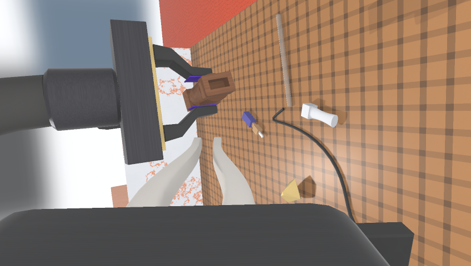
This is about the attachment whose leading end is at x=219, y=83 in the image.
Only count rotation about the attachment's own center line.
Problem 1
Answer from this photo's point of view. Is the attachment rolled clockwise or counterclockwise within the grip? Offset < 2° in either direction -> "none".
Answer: Counterclockwise
